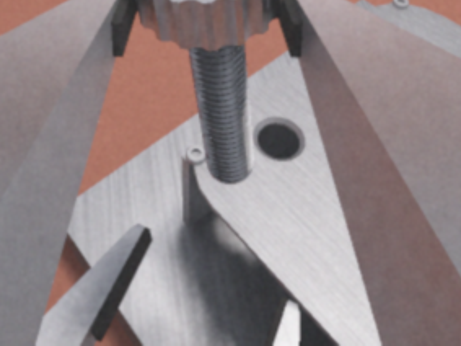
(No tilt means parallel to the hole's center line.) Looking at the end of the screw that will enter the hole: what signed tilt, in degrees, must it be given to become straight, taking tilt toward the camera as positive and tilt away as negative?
3°
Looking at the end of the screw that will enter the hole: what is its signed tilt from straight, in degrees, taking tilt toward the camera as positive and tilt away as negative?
-3°
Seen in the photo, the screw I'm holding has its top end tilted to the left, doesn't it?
Yes
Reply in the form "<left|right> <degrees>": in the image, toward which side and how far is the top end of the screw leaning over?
left 6
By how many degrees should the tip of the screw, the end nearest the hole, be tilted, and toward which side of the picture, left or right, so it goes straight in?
6° to the left
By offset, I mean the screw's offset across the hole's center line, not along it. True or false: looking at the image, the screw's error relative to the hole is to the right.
False
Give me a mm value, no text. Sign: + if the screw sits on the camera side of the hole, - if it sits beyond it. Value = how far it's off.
24
